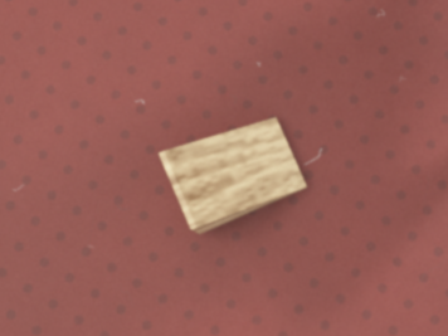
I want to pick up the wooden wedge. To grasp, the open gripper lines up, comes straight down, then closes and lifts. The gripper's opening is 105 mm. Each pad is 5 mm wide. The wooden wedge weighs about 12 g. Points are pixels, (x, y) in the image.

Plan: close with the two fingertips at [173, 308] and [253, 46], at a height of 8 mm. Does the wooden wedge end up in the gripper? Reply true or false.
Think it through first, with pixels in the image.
Way in: clear.
The fingers overlap it by 17 mm from their tips.
Width at the pads: 40 mm
Once gripped, the pads press on it about 15° from head-on.
Weight: about 12 g
Center of mass: [222, 179], 7 mm horizontally from the middle of where it's gripped
The pads can hold that.
Answer: true
